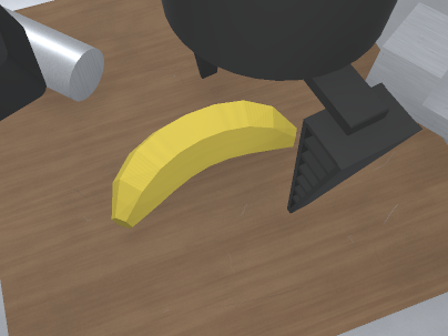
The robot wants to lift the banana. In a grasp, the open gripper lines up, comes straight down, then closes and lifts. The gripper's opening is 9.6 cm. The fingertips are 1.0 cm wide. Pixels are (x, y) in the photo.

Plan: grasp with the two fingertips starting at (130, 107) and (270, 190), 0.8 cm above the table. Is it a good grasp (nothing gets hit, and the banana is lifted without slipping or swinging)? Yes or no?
Yes
